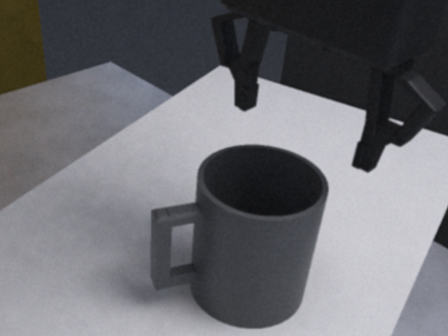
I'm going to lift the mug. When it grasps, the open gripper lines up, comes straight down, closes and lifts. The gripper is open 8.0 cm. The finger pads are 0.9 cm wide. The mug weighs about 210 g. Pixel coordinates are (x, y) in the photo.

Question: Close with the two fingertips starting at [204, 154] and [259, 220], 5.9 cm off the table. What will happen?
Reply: It's held firmly, and lifts cleanly.
